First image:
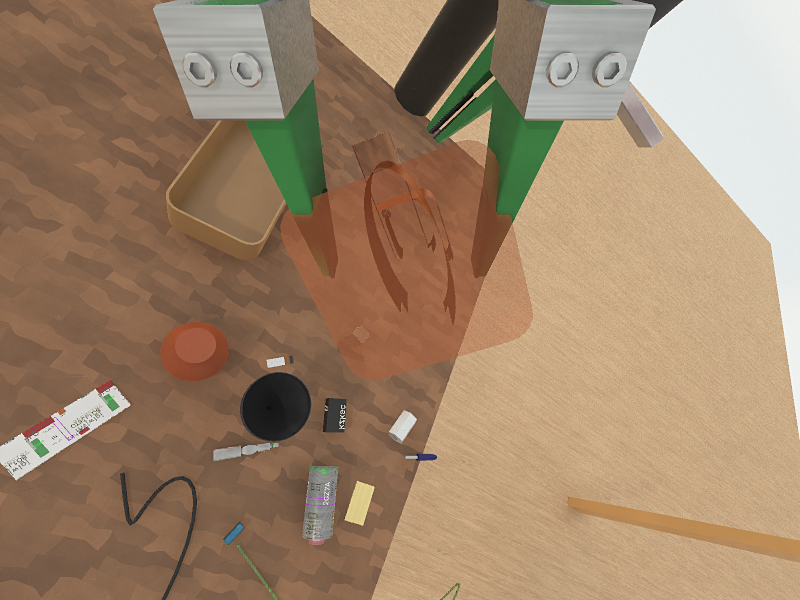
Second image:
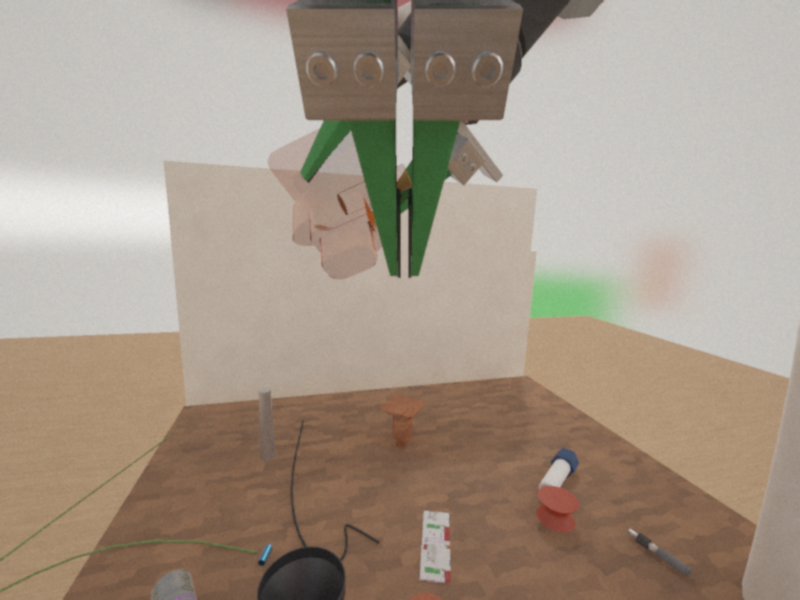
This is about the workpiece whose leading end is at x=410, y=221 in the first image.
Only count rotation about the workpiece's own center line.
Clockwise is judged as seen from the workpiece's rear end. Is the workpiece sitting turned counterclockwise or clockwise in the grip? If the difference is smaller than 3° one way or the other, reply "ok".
Counterclockwise
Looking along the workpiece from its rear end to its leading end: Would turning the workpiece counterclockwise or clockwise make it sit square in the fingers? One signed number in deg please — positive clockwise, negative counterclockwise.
19.8
